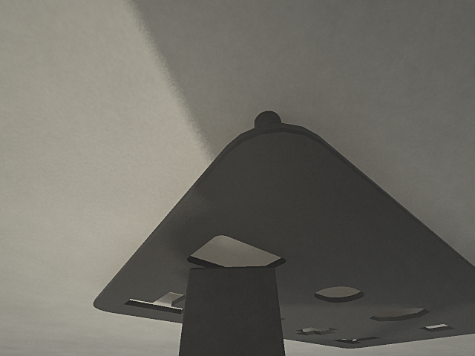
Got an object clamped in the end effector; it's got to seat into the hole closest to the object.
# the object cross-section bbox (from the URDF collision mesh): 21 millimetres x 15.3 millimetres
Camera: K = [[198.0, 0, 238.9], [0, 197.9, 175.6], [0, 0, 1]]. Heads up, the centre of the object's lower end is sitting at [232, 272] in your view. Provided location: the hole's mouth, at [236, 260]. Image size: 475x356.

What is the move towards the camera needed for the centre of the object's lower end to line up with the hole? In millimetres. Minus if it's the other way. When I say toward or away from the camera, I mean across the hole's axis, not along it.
-0.5

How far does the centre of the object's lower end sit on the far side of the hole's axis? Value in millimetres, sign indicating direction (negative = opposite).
-0.5

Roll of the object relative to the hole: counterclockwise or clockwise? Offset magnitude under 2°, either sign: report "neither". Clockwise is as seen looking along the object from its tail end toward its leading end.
Counterclockwise

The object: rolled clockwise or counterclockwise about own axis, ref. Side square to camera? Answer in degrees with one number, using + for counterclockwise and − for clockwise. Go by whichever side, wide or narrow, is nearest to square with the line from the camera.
+1

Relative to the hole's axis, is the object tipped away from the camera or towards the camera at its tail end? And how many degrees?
11° away

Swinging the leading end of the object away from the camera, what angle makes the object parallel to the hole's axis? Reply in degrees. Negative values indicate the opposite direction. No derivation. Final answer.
+11

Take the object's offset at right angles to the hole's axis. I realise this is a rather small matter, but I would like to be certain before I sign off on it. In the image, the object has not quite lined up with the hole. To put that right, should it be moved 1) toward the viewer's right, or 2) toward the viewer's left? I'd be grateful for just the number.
1

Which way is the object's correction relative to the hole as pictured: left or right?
Right

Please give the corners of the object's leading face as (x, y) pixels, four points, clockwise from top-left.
[191, 267], [272, 265], [266, 276], [200, 278]

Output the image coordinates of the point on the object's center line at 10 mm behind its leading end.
[232, 317]

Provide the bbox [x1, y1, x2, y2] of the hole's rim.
[184, 233, 289, 280]

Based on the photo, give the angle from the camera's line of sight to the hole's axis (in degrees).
66

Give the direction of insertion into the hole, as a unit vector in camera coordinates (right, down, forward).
[0.00, -0.68, 0.74]

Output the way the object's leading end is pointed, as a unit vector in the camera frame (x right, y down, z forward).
[-0.02, -0.80, 0.60]

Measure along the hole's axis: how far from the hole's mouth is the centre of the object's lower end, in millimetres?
3.5 mm

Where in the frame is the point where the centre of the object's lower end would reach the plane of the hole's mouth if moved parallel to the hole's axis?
[232, 259]

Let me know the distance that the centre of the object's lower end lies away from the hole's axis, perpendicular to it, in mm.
1.2
